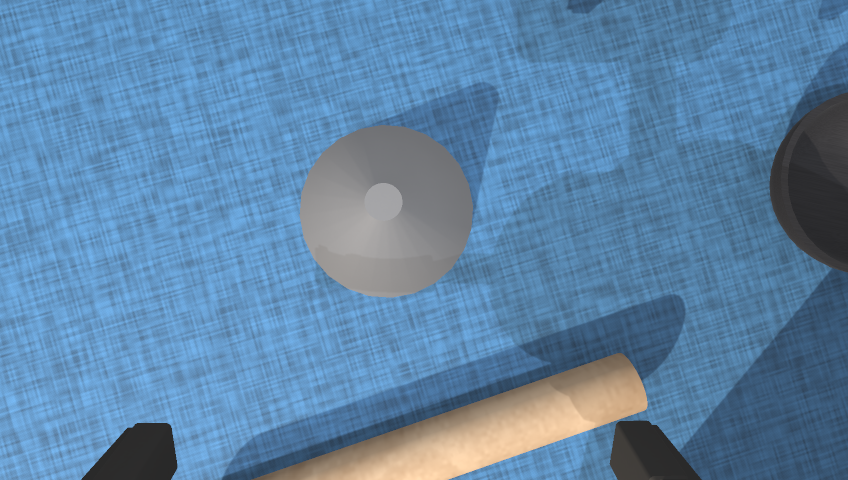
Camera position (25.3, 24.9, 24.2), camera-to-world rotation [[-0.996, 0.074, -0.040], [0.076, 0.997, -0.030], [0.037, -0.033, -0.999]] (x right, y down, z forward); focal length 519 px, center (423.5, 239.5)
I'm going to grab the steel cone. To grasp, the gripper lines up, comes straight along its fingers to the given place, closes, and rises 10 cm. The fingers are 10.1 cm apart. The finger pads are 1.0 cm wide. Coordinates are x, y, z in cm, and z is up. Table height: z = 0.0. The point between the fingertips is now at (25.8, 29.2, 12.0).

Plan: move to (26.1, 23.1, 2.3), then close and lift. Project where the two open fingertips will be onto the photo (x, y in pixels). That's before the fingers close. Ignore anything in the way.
(263, 214) and (503, 217)

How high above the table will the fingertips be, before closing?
2.3 cm

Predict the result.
It slips out of the fingers as they lift.

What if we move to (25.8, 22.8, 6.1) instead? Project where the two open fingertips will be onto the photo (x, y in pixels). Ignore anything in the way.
(240, 198) and (528, 201)

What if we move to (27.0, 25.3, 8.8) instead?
(174, 274) and (517, 276)
